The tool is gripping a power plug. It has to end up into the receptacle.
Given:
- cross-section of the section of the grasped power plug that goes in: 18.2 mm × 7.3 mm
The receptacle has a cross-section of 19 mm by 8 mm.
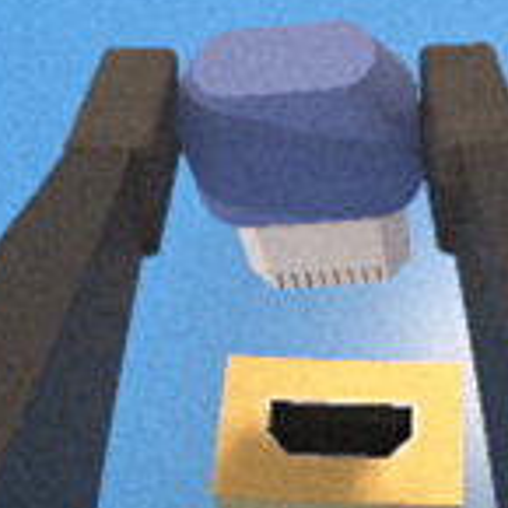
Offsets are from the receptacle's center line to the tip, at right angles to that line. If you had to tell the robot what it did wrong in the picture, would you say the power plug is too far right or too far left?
I'd say it's too far right.
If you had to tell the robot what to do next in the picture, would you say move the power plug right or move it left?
I'd say move it left.
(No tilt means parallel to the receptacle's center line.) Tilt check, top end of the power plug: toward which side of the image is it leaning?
Left
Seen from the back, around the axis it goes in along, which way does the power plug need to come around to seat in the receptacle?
Clockwise
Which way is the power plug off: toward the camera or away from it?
Away from the camera, 10.5 mm.
